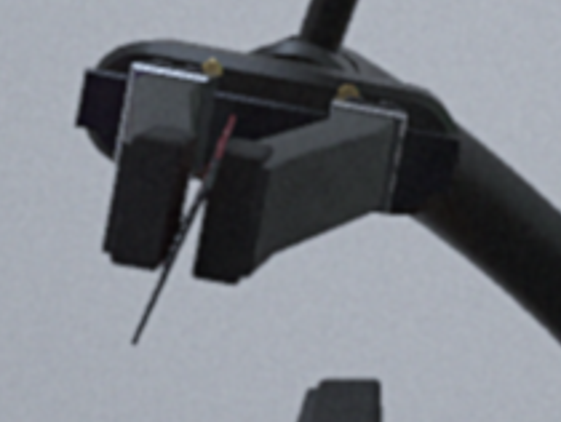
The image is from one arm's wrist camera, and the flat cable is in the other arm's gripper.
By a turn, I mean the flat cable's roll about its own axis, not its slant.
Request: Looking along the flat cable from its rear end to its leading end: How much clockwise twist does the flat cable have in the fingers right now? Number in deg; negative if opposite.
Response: -15

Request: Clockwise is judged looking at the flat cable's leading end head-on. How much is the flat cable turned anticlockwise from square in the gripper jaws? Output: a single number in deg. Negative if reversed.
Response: -15

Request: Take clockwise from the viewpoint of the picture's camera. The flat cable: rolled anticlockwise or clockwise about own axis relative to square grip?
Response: clockwise

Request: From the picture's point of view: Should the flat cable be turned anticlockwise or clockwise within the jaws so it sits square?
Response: anticlockwise
